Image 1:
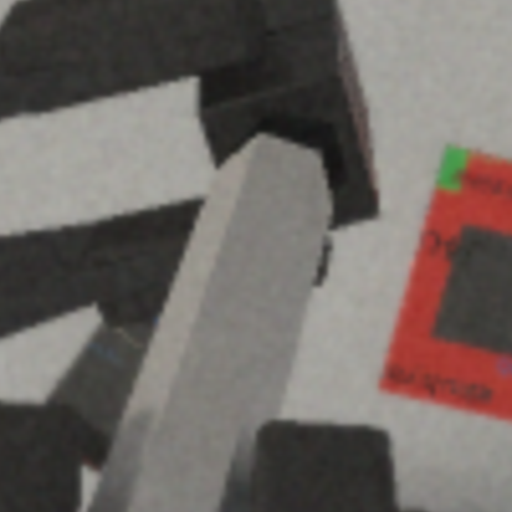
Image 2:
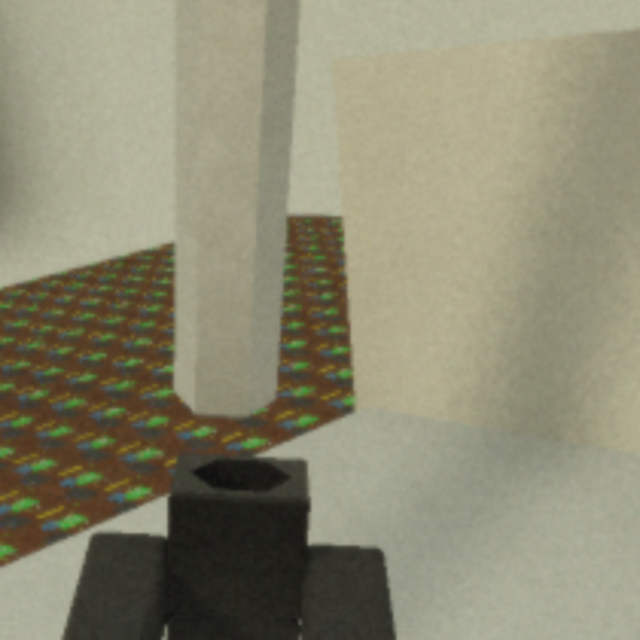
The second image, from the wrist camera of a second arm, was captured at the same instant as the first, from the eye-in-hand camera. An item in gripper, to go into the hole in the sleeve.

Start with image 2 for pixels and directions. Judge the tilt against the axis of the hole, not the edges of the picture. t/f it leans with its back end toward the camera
true
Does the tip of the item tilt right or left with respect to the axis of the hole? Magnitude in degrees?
right, 1°
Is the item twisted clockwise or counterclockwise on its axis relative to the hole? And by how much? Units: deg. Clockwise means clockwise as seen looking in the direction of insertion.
clockwise, 2°
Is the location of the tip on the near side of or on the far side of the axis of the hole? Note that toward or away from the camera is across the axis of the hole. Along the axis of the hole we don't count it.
near side
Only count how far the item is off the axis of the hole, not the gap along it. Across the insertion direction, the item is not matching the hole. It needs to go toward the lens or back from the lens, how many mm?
Back from the lens, 0.7 mm.
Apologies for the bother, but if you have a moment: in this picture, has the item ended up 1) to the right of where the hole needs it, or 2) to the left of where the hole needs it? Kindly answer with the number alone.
2
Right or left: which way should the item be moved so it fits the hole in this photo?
right
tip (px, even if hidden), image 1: (275, 186)
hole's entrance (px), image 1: (290, 166)
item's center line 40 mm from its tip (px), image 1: (185, 472)
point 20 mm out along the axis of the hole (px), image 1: (293, 277)
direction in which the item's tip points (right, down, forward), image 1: [0.17, -0.60, 0.78]
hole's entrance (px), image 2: (241, 474)
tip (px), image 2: (224, 401)
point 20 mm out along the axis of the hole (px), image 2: (252, 264)
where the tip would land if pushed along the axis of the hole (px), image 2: (221, 476)
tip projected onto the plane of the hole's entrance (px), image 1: (275, 148)
